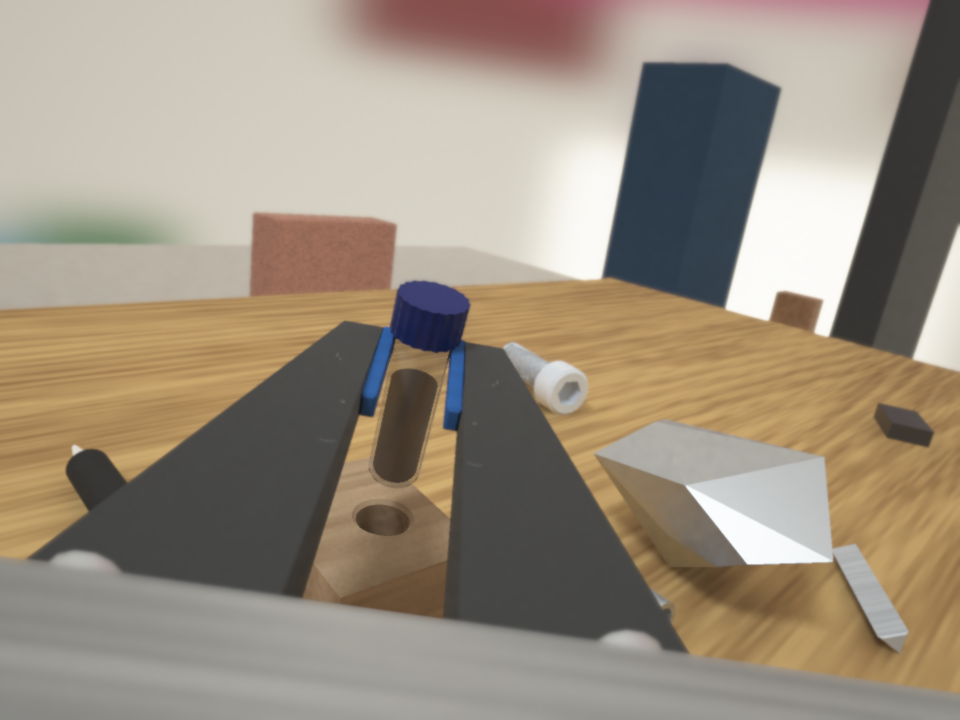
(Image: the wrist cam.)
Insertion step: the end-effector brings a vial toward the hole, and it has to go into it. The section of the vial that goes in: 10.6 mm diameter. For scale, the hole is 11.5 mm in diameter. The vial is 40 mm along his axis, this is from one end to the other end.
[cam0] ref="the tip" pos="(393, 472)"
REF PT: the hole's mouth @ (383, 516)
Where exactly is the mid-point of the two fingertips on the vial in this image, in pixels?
(423, 342)

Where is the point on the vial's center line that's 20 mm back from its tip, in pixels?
(412, 392)

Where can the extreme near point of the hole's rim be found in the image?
(380, 532)

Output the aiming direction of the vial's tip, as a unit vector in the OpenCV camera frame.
[-0.24, 0.85, 0.47]

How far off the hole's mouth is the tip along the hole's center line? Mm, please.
11.3 mm

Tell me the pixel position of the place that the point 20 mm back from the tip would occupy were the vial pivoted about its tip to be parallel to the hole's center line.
(407, 384)

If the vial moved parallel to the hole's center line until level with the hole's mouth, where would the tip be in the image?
(385, 518)

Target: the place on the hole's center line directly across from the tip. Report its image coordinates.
(391, 470)

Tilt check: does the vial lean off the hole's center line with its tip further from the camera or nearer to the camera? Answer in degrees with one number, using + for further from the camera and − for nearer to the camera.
8

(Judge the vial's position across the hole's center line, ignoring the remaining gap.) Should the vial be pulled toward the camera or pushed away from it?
pushed

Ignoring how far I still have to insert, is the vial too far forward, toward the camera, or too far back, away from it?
It's too far forward.

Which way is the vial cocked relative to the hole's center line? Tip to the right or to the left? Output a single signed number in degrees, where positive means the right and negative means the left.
-3

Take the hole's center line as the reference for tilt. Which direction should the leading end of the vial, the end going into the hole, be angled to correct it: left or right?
right
